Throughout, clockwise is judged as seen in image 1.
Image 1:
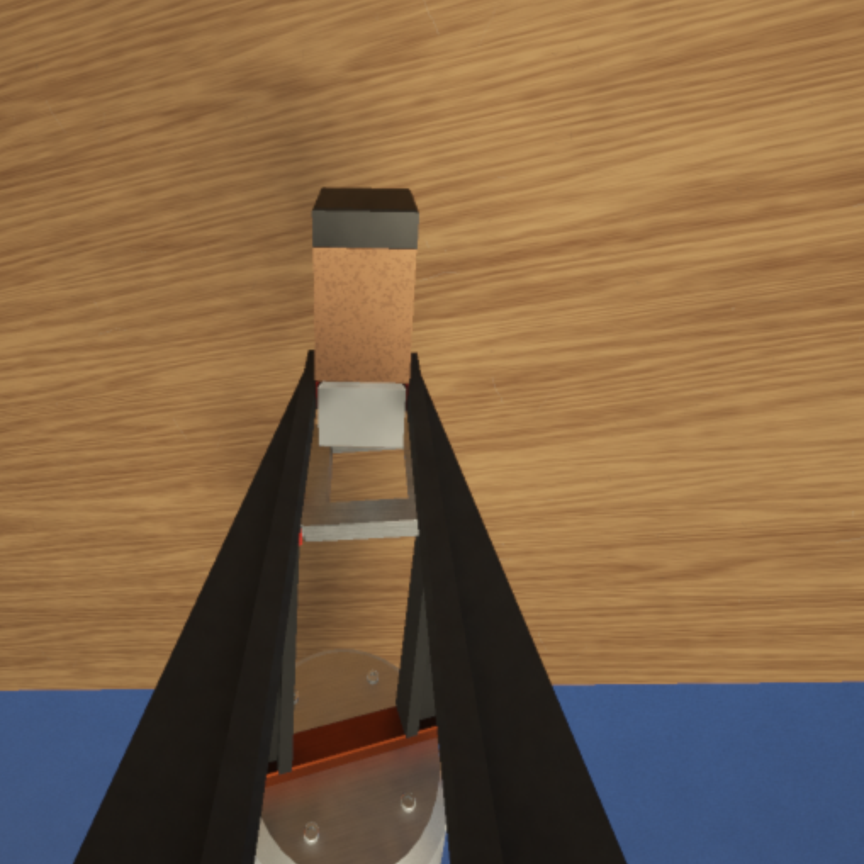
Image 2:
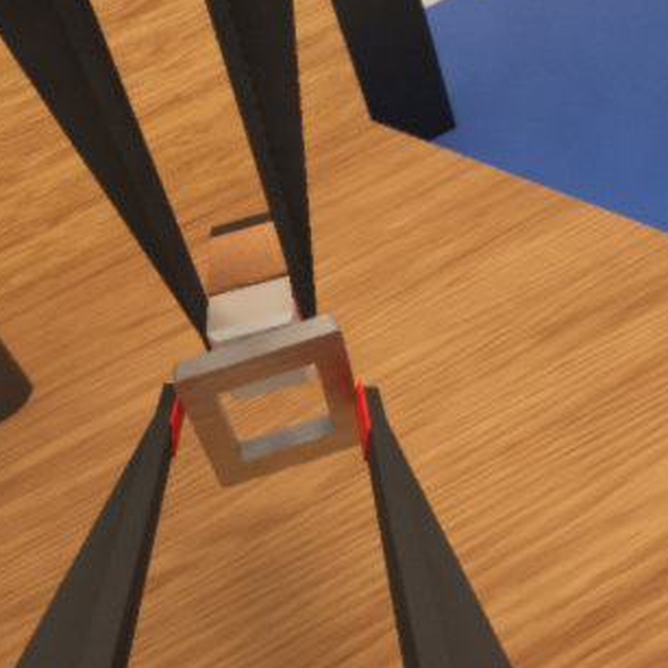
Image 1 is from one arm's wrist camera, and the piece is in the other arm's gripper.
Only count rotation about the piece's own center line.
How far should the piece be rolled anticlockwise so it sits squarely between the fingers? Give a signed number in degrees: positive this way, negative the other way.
+15

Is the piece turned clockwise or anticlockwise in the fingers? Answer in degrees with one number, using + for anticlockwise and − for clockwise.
-15
